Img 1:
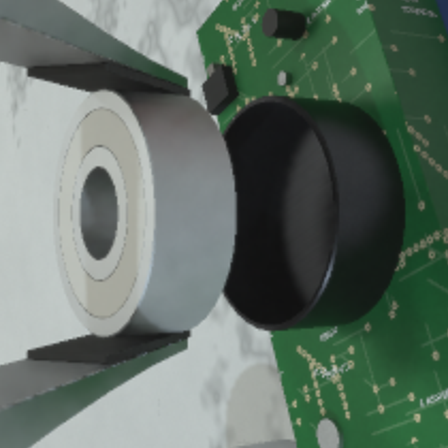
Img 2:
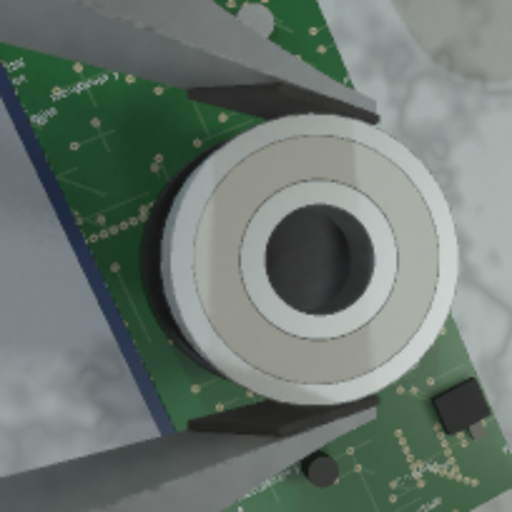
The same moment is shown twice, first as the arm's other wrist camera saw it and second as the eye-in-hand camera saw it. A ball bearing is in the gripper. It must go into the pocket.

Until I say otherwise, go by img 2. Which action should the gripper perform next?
It's lined up and straight, so guide it straight in.
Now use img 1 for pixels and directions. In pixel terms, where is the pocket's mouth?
(263, 213)
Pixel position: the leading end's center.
(172, 213)
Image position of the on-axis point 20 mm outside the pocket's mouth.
(178, 213)
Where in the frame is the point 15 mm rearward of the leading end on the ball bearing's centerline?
(101, 213)
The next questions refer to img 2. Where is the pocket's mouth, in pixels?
(278, 259)
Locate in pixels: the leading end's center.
(300, 259)
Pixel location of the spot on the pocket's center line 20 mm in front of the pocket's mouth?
(299, 259)
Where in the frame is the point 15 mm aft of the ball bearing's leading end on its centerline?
(319, 259)
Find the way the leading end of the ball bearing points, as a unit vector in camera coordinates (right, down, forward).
[-0.31, 0.00, 0.95]
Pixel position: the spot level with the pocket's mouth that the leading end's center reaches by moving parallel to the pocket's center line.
(278, 259)
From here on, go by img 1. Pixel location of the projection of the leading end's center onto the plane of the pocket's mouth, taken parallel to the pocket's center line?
(263, 213)
